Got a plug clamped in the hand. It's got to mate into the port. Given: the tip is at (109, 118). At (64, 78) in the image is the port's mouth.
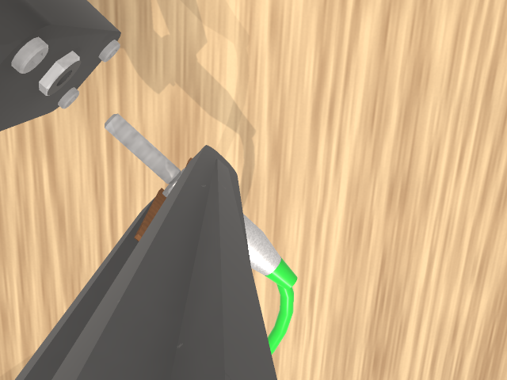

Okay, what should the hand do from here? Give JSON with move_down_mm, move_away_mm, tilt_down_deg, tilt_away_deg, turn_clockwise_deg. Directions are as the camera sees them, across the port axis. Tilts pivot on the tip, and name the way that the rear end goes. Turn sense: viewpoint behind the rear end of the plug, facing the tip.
{"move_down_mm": -0.1, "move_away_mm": 0.0, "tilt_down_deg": 0, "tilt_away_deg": 0, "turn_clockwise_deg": 0}
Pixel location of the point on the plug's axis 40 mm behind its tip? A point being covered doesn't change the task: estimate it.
(250, 246)
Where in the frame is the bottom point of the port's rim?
(56, 85)
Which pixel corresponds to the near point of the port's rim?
(62, 76)
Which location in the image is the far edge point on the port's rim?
(65, 79)
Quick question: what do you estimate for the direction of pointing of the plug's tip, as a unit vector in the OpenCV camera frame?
[-0.71, -0.67, -0.22]
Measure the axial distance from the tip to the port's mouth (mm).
11.4 mm
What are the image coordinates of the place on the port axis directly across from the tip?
(109, 118)
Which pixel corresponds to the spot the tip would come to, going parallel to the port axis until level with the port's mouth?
(63, 78)
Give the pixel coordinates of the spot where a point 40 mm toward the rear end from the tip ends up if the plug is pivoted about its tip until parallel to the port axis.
(251, 245)
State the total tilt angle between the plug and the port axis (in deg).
0°
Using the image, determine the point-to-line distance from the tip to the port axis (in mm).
0.1 mm
